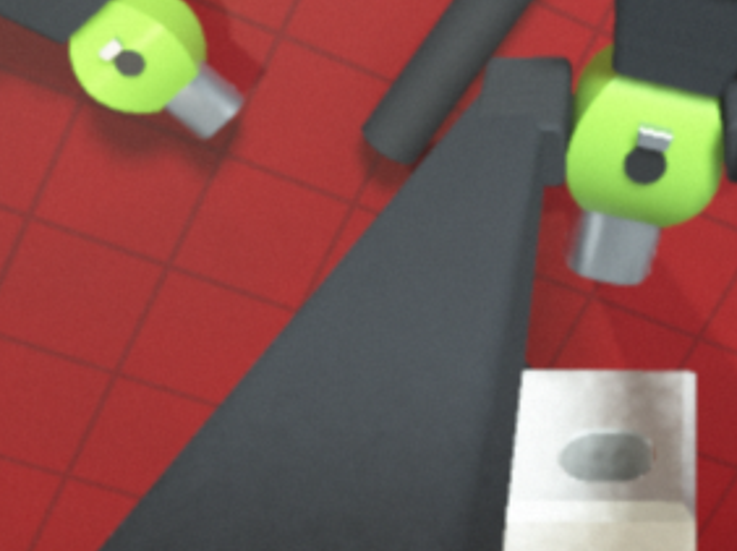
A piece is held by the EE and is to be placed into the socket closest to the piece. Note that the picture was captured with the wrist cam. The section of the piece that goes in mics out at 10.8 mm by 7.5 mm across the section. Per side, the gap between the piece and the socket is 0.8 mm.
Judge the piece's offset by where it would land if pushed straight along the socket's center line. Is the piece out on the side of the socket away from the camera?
No
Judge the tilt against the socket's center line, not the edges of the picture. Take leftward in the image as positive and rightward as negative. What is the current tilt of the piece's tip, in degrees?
15.7°
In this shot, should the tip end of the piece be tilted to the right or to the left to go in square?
It should be tilted to the right.
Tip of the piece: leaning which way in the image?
Left
